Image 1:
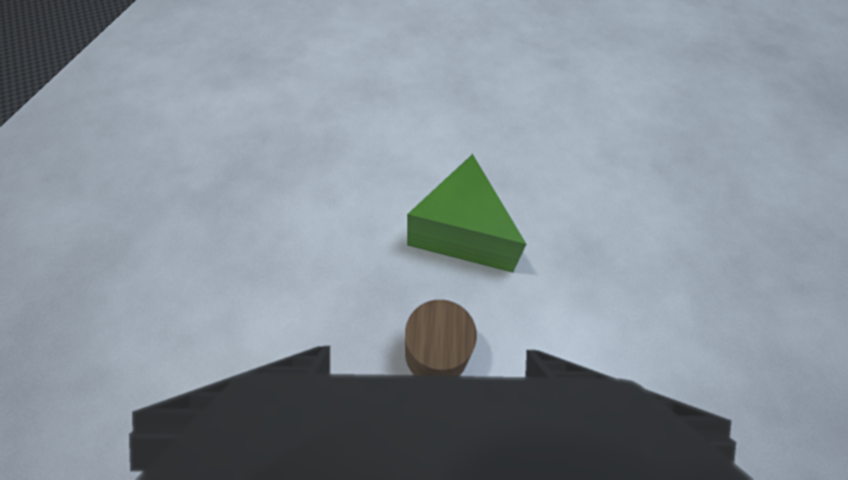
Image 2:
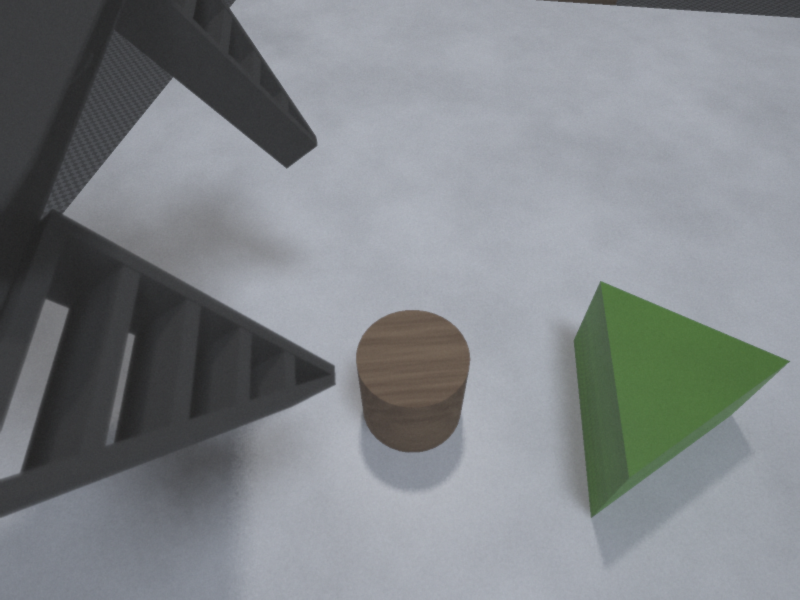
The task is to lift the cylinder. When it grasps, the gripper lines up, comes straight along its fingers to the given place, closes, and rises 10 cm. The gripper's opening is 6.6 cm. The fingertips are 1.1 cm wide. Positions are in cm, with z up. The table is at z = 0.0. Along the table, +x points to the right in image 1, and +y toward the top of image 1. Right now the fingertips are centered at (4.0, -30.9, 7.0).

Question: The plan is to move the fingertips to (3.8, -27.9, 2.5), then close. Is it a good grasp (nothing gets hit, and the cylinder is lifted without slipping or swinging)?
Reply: Yes

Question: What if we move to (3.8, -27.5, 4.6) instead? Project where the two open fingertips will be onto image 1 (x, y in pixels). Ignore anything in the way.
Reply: (343, 293) and (500, 297)

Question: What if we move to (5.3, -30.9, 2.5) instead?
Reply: (377, 389) and (533, 392)

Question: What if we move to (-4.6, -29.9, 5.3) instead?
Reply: (108, 342) and (286, 345)

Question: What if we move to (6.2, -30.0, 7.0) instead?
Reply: (399, 335) and (587, 339)

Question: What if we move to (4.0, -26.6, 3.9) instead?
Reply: (350, 280) and (499, 283)

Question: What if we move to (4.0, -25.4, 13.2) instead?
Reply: (318, 103) and (554, 110)
